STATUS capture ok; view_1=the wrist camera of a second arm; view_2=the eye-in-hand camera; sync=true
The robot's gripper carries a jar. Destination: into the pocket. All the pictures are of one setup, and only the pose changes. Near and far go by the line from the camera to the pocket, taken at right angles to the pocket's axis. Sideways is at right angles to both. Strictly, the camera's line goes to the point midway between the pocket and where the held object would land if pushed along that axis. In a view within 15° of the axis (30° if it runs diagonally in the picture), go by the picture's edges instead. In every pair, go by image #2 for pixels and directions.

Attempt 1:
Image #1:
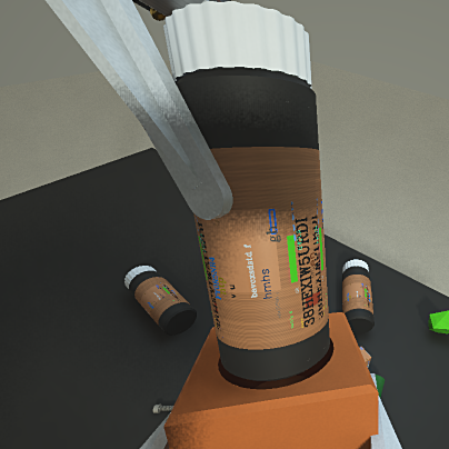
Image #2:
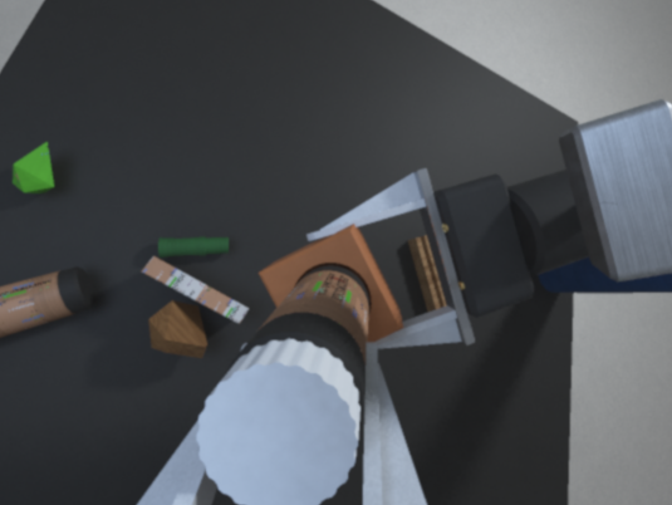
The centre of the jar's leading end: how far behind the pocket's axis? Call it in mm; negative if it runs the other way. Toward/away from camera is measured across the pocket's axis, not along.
0.0
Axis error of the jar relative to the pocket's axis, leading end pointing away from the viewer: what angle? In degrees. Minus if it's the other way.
0
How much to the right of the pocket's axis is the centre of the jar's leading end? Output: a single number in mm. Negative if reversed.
0.0
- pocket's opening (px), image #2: [331, 301]
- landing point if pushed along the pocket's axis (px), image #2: [331, 301]

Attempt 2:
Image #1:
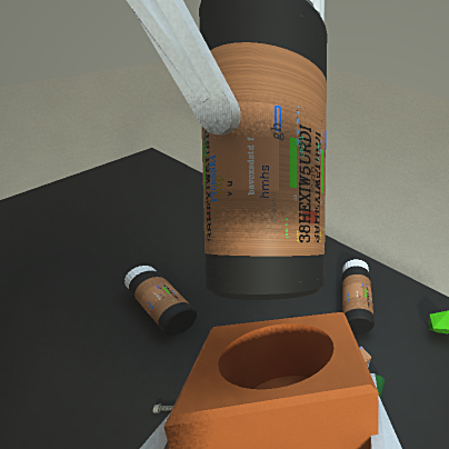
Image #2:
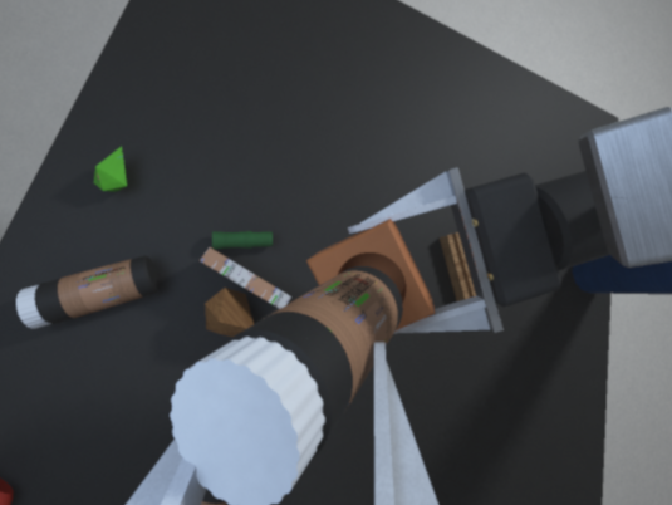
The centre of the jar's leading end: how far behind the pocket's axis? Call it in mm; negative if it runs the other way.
0.7
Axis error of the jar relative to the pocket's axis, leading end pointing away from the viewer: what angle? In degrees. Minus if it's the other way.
-5
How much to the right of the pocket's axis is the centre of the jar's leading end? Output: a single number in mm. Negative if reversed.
0.8
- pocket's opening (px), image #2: [370, 287]
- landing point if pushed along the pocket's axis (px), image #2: [371, 289]

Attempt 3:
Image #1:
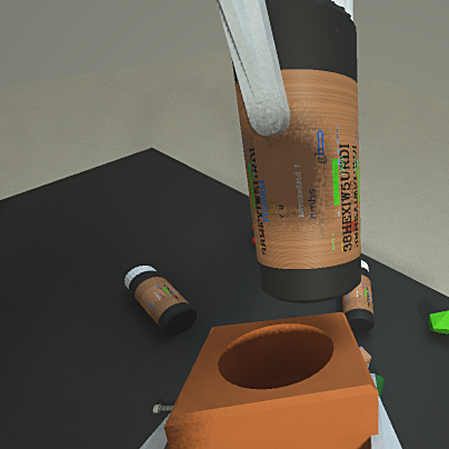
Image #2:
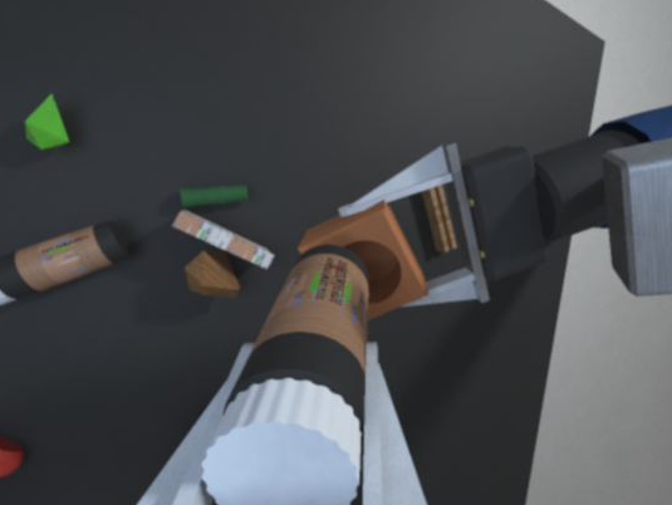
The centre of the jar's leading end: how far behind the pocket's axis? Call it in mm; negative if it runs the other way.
-5.6
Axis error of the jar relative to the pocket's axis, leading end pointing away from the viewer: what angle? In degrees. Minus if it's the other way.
0
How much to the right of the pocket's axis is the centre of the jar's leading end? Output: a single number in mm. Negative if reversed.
-18.0
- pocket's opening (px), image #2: [365, 273]
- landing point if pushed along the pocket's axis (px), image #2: [334, 260]

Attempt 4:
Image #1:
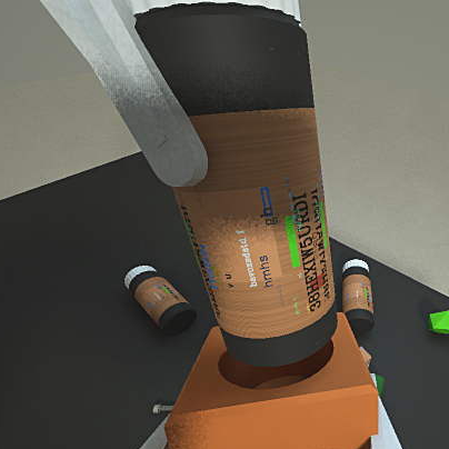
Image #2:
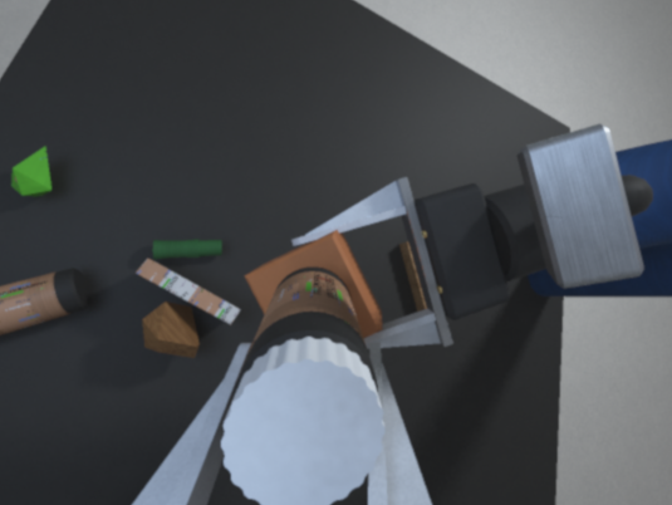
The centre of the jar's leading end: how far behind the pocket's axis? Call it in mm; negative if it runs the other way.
-3.5
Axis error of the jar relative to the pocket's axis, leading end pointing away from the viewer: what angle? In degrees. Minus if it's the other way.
5
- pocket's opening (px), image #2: [313, 304]
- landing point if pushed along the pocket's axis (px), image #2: [314, 297]
